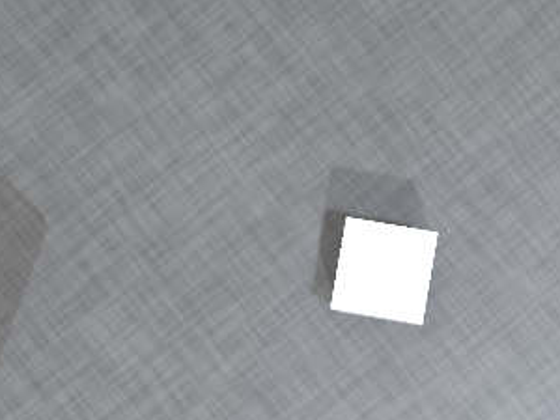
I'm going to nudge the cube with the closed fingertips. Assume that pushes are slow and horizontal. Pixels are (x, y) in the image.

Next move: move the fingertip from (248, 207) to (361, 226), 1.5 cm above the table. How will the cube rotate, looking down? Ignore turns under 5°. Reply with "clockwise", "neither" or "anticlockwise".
clockwise
